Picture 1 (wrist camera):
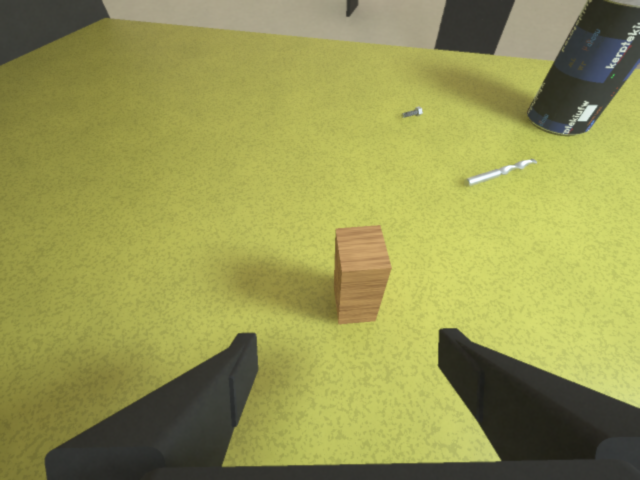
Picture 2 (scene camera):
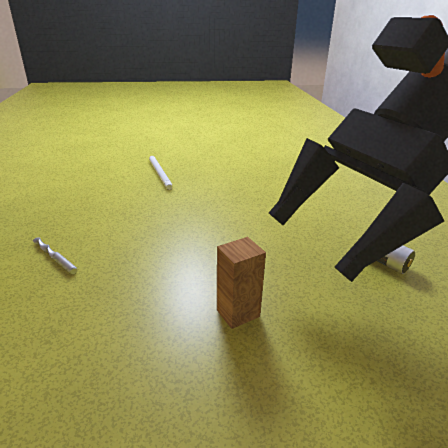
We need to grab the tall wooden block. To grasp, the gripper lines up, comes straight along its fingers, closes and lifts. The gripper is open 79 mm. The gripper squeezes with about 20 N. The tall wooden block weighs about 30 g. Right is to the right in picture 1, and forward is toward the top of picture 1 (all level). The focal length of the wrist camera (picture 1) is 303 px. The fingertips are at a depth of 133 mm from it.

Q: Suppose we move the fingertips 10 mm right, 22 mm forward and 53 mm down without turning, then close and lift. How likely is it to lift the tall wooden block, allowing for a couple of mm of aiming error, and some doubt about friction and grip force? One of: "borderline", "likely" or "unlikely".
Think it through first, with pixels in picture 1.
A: Open fingertips: (293, 344) and (421, 341)
Their height above the table: 11 mm
Way in: clear.
Between the pads: nothing. They close 16 mm to the side of it.
Answer: unlikely
